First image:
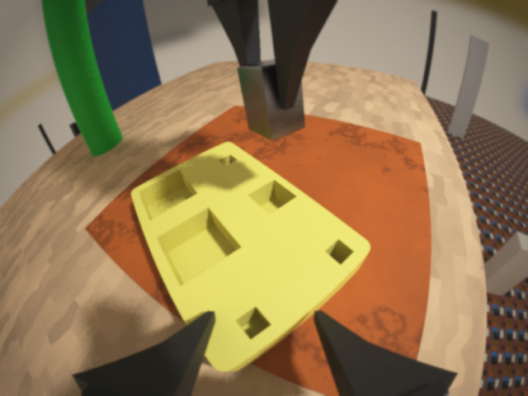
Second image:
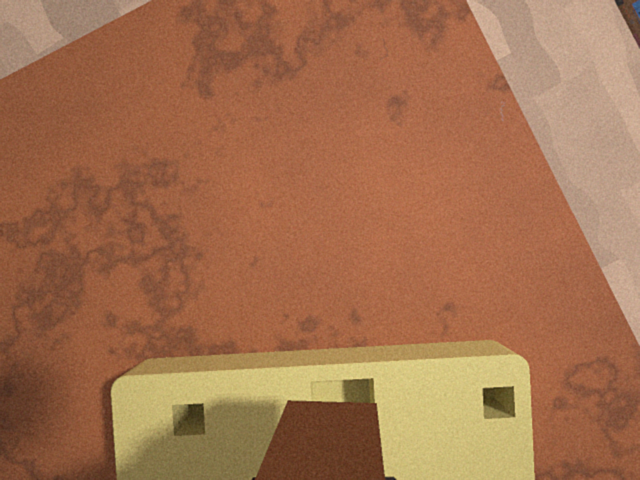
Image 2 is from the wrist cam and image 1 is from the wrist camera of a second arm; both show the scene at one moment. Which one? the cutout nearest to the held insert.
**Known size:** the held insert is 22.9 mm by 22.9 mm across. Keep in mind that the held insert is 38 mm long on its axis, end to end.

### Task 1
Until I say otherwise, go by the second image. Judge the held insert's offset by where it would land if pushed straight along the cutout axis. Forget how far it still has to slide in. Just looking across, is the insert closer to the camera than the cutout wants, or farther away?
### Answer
closer
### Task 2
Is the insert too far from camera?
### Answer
No
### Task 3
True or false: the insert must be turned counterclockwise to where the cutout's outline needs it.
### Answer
True
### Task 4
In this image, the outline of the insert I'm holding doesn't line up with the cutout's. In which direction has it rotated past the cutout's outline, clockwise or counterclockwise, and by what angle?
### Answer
Clockwise, 3°.
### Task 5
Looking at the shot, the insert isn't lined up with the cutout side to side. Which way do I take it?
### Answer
Right
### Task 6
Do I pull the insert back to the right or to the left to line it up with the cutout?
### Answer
right
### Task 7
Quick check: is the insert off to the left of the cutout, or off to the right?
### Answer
It's off to the left.
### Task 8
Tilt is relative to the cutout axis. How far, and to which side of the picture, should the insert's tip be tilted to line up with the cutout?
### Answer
5° to the left
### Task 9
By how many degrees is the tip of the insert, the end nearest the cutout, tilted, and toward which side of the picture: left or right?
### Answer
5° to the right
